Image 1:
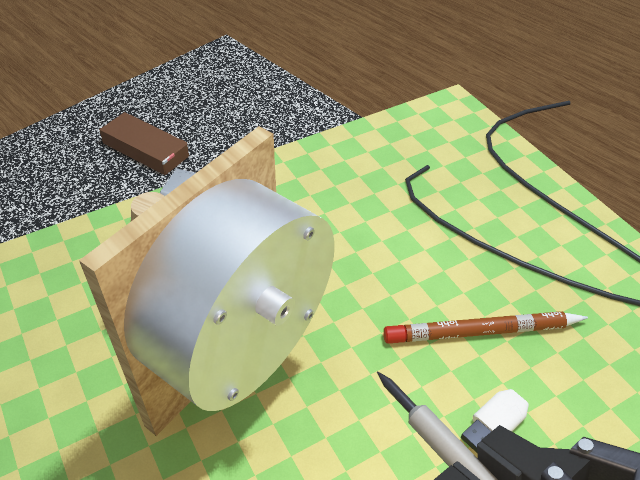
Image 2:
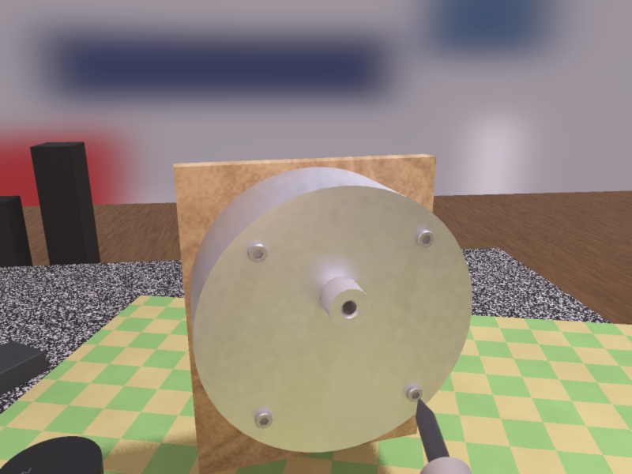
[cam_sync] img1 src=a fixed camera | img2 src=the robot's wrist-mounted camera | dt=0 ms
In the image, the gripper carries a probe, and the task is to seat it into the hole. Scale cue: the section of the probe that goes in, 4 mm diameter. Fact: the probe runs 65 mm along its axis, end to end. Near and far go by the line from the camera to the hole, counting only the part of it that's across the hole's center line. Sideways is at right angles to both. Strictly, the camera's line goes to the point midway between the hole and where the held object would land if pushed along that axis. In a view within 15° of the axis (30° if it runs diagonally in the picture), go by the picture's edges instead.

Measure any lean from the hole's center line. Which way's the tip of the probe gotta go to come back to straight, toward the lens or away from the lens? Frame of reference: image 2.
Toward
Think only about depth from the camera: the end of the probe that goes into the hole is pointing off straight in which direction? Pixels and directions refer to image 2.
Away from the camera
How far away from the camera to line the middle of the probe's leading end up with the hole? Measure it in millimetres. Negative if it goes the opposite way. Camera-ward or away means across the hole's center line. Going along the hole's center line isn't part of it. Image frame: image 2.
-0.5
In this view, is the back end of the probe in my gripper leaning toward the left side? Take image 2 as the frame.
Yes
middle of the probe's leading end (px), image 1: (377, 371)
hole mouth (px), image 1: (285, 312)
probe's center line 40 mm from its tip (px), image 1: (453, 452)
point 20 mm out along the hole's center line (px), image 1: (324, 337)
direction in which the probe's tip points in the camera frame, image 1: [-0.61, -0.59, 0.53]
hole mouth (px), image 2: (350, 309)
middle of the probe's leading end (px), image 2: (419, 399)
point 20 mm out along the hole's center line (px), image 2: (375, 341)
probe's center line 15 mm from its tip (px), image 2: (435, 449)
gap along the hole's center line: 44.6 mm
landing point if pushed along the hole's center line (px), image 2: (350, 310)
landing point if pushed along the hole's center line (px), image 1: (285, 312)
